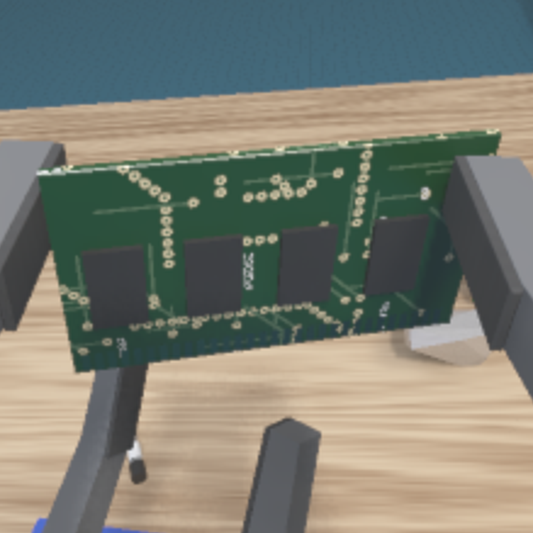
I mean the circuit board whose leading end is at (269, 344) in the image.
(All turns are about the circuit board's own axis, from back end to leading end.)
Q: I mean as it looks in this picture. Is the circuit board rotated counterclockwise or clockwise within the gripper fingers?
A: counterclockwise
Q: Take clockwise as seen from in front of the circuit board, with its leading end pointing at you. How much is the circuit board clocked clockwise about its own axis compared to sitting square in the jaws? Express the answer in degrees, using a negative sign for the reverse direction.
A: 14
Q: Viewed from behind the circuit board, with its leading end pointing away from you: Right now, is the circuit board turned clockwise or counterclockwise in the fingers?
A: counterclockwise
